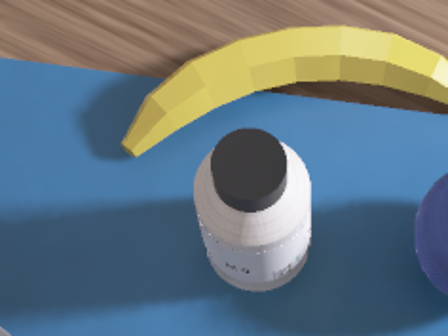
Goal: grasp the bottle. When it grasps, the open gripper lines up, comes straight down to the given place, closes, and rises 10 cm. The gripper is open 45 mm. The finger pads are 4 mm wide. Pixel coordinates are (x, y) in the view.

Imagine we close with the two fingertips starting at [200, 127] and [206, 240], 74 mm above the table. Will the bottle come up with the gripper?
No.
